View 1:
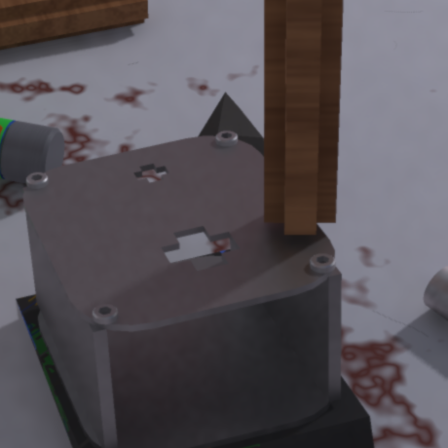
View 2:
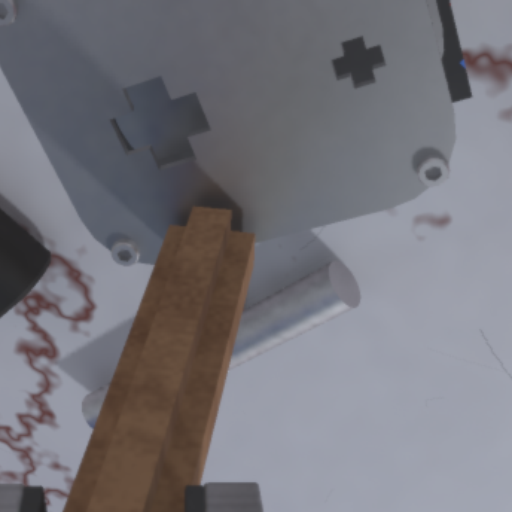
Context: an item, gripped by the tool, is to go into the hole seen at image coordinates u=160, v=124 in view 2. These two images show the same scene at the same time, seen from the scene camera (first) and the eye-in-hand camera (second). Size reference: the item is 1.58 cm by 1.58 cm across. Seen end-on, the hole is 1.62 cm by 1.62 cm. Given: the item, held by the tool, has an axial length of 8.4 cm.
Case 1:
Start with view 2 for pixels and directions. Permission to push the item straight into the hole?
Not yet. Tilt the item's tail end 2° to the right, pivoting on its tip. Twist it 22° anticlockwise, as seen from its tail end. Move the item 14.7 mm to the left and 19.0 mm toward the viewer. Then push it straight in.

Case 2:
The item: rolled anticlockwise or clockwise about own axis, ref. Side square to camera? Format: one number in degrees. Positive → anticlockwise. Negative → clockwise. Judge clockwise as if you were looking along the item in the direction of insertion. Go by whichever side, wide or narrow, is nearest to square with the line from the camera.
14
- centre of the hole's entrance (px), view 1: (200, 247)
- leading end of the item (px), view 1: (299, 213)
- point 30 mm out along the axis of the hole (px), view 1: (194, 132)
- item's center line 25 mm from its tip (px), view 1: (301, 120)
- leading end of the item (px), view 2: (212, 244)
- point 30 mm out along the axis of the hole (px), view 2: (126, 217)
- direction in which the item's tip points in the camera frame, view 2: [0.19, -0.65, 0.74]
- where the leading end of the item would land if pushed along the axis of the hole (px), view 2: (213, 237)
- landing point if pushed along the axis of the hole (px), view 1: (299, 223)

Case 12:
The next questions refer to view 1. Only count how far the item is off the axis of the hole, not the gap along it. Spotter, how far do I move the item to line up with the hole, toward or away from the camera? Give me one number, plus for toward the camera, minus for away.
+9.0 mm
